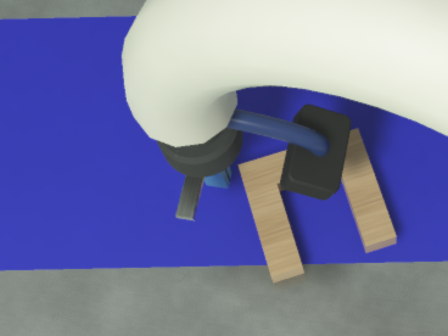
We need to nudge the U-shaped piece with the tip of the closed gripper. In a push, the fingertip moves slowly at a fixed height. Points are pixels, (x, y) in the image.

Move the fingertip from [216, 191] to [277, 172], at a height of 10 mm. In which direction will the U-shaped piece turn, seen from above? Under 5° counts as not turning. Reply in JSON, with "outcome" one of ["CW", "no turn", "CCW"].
{"outcome": "CW"}
